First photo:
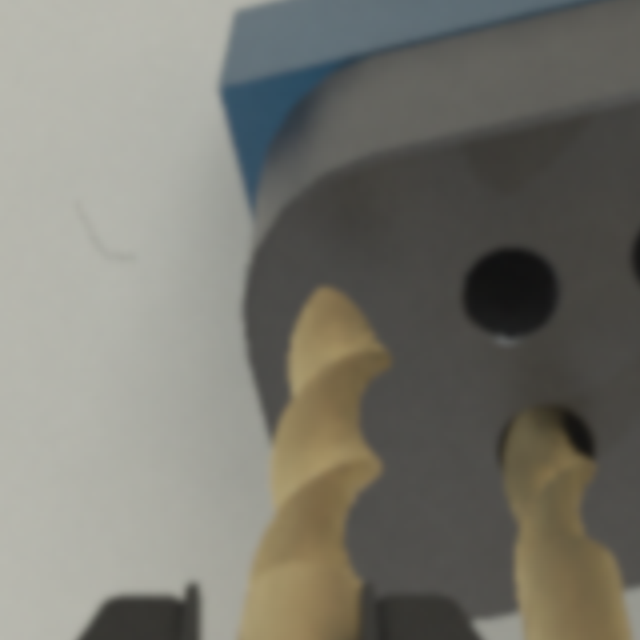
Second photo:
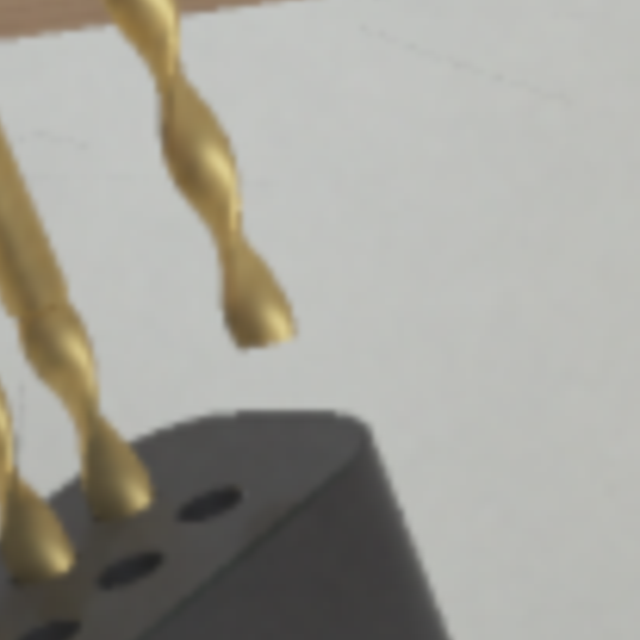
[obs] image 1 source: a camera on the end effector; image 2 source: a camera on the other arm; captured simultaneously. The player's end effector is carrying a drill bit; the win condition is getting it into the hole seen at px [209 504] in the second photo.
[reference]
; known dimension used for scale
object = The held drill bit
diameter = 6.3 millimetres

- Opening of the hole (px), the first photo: [511, 294]
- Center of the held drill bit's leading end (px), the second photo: [267, 341]
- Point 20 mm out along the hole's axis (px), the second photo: [130, 311]
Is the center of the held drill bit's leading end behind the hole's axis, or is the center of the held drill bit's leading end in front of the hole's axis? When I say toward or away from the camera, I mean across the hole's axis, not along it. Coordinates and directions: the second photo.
Behind
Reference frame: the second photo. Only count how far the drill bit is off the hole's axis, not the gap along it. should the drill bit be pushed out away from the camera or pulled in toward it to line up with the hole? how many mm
pulled in toward the camera, 4 mm
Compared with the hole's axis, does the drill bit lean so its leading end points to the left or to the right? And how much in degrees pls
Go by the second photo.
Left, 1°
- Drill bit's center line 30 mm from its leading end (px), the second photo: [153, 35]
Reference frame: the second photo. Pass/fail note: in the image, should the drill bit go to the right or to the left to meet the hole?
To the left
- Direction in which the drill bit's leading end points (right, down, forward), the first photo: [0.07, -0.45, 0.89]
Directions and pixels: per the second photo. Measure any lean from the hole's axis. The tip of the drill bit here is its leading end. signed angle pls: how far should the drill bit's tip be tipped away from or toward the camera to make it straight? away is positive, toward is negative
+3°
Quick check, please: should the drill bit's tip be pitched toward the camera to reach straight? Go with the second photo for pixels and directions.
No
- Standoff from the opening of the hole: 11 mm
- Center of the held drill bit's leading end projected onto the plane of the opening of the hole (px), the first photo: [346, 272]
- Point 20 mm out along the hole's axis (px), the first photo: [528, 401]
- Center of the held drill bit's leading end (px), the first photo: [345, 328]
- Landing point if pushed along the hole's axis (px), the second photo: [309, 449]
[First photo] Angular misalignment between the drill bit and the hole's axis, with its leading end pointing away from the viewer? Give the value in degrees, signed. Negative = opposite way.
-2
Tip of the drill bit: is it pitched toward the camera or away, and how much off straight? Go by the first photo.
Toward, 2°
